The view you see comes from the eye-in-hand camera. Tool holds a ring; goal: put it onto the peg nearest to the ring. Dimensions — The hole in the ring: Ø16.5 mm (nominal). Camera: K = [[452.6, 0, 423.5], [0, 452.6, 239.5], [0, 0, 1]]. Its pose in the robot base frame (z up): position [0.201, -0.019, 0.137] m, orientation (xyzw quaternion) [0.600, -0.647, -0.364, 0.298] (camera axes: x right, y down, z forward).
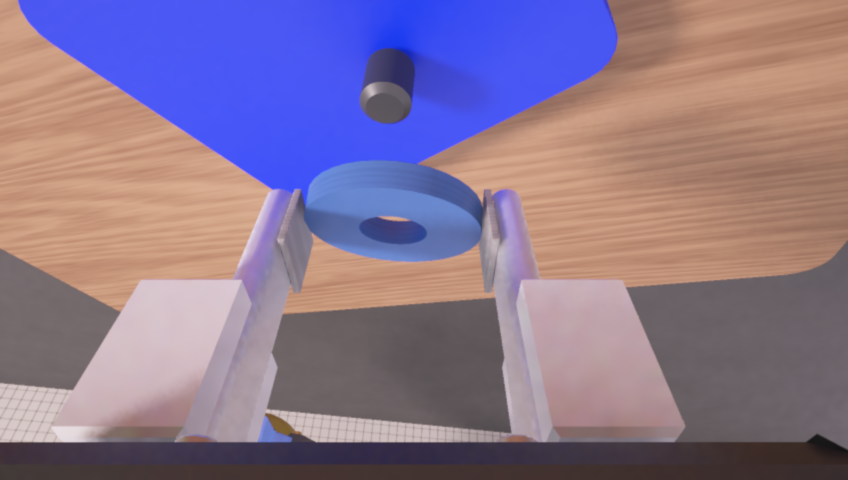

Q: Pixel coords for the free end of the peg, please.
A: (384, 108)
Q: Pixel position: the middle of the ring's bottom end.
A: (395, 206)
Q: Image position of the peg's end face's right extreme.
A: (403, 111)
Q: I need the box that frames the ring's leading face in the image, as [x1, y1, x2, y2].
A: [308, 159, 481, 240]
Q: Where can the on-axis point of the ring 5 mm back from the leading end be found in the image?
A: (393, 225)
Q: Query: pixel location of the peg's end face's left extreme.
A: (365, 105)
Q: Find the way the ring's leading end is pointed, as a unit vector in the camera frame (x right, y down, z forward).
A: [0.07, -0.92, 0.38]
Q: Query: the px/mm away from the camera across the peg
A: 2.9
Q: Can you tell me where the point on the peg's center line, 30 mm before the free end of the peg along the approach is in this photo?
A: (372, 194)
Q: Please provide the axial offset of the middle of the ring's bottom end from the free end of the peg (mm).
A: 28.2 mm
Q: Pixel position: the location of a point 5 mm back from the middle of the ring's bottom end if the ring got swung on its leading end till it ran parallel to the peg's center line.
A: (394, 223)
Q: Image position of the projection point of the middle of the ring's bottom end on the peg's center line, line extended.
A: (372, 188)
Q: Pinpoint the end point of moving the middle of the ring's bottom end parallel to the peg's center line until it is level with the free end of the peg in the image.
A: (404, 127)
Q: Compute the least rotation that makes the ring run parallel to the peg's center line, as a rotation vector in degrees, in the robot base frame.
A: [2, 11, 0]
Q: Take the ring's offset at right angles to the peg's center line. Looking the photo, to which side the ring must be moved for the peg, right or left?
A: Left
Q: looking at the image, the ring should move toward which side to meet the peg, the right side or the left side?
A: the left side
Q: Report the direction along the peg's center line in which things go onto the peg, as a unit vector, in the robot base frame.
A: [0.00, 0.00, -1.00]
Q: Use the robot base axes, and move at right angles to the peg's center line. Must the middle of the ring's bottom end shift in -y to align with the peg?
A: No
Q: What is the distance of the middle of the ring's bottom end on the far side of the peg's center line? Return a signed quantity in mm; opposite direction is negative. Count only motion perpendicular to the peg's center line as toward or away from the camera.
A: 5.5
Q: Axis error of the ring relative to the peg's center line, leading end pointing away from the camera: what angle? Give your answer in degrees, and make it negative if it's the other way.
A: -11
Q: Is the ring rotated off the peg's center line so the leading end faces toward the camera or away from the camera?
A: Toward
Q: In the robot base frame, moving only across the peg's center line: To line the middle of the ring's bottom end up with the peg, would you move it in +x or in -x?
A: +x
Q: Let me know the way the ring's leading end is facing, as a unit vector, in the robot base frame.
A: [0.19, -0.04, -0.98]
